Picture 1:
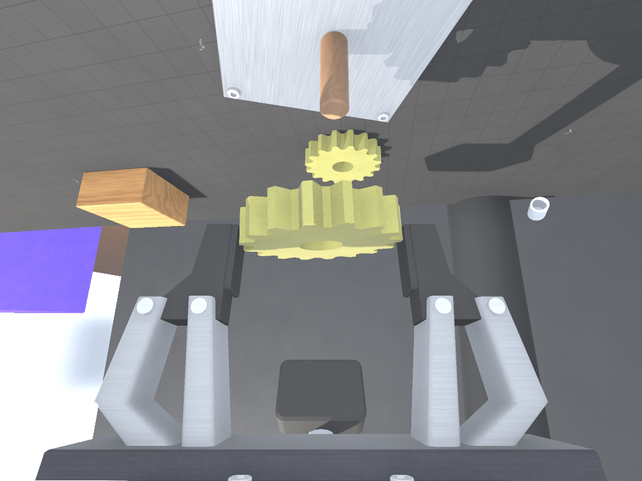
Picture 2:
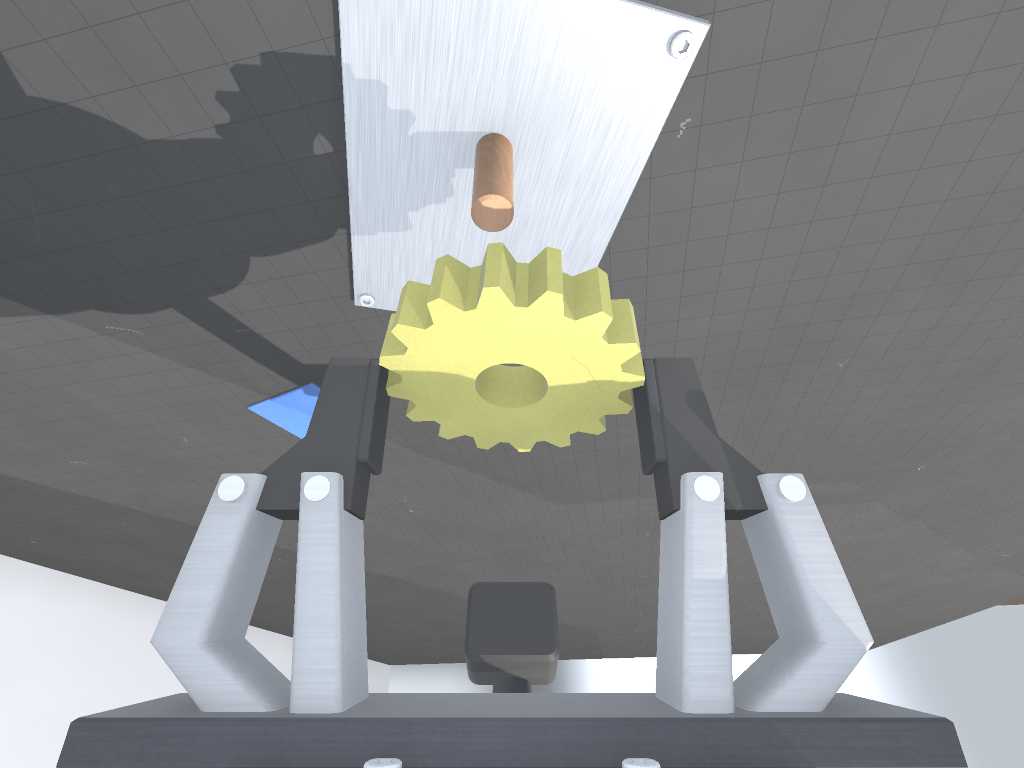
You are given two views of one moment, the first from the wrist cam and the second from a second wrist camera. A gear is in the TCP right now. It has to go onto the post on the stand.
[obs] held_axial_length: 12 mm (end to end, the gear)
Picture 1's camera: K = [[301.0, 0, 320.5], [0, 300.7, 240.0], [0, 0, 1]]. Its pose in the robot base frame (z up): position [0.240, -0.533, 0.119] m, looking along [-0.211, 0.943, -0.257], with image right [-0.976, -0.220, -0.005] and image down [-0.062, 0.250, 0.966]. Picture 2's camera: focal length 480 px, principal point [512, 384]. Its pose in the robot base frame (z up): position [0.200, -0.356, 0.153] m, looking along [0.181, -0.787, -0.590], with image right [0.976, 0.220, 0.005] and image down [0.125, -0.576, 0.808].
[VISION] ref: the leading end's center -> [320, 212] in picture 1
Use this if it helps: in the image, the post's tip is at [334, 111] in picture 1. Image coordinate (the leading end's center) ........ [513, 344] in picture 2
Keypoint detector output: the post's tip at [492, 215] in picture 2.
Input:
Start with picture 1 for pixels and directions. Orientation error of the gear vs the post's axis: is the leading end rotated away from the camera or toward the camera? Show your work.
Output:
If it were straight, the gear would be seen about 70° from end-on
It's seen about 71° from end-on
Its rear end leans 71 - 70 = 1° away from the camera, so its leading end points toward the camera
Answer: toward
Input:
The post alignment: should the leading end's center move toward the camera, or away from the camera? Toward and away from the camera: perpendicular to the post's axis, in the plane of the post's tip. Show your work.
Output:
Picture 1: leading end at [320, 212], post at [334, 111]
Picture 2: leading end at [513, 344], post at [492, 215]
Let g be the gap along the axis, d the offset away from picture 1's camera, and s the offset to the right in picture 1
s ≈ -5.4 mm
In picture 1 it looks 32.8 mm out along the axis: 0.79 g + 0.62 d + 0.02 s = 32.8
In picture 2 it looks 27.0 mm out along the axis: 0.57 g - 0.82 d + 0.07 s = 27.0
Solving: g = 43.9 mm, d = -2.9 mm
Answer: away
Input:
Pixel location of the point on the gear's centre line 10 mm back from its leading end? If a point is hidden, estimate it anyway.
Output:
[321, 240]
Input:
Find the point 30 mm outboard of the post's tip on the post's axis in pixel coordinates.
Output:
[335, 179]
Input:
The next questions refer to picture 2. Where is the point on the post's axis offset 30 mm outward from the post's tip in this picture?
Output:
[489, 291]
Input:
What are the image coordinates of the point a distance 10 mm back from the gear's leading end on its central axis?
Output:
[511, 379]
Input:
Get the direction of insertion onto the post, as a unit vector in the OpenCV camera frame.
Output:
[-0.01, -0.81, 0.59]
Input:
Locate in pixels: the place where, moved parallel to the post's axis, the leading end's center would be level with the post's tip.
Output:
[512, 224]
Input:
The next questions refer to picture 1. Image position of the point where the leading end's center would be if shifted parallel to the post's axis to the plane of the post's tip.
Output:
[320, 106]
